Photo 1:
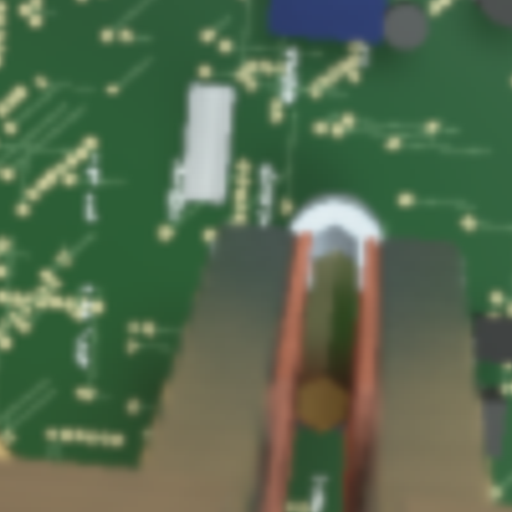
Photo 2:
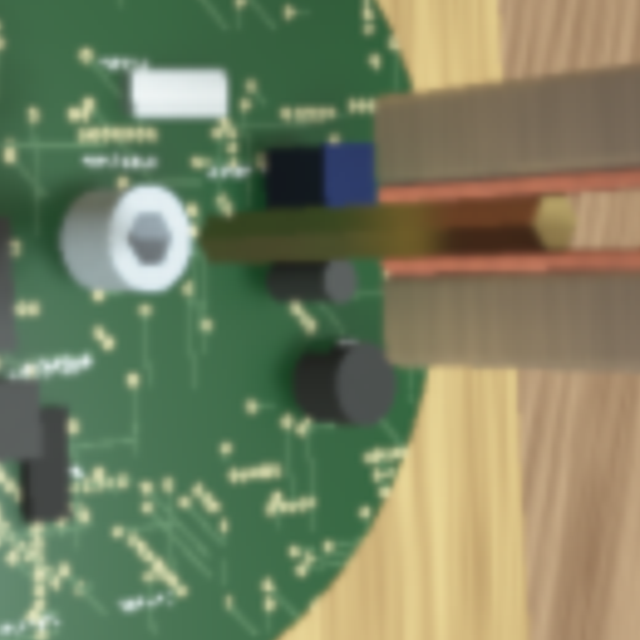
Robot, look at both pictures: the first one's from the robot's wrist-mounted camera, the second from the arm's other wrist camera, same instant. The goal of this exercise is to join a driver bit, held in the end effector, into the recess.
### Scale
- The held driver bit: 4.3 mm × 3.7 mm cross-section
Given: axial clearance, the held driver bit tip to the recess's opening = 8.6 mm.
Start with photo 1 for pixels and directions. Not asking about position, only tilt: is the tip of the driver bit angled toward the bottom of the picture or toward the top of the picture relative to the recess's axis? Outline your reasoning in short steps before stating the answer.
Tip at (335, 272)
30 mm back along its center line: (325, 379)
If it were straight, that would be at (328, 342)
The difference has a component of 37.8 px toward the bottom of the picture
At about 14.03 px/mm, that's 37.8 / 14.03 = 2.7 mm
Its back end leans asin(2.7 / 30) = 5° that way, so its tip points toward the top of the picture
Final answer: up
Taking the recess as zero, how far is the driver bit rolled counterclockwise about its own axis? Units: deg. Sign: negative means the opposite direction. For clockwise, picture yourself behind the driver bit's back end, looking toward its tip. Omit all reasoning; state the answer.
0
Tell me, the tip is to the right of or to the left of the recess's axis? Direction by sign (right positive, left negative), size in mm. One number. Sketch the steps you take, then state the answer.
Tip at (335, 272), recess at (334, 250)
Gap along the axis ≈ 8.6 mm
Pushed straight in, it lands at (336, 256)
Its miss has a component of 2.6 px right
Scale that way ≈ 11.57 px/mm
Offset = 2.6 / 11.57 = 0.2 mm
Final answer: 0.2
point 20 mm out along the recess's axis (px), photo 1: (330, 289)
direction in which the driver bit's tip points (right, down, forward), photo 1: [0.06, -0.28, 0.96]
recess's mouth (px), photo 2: (150, 238)
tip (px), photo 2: (217, 238)
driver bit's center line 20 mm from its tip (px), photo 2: (391, 230)
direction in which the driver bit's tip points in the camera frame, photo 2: [-0.52, 0.03, 0.86]
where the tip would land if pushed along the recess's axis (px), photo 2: (145, 242)
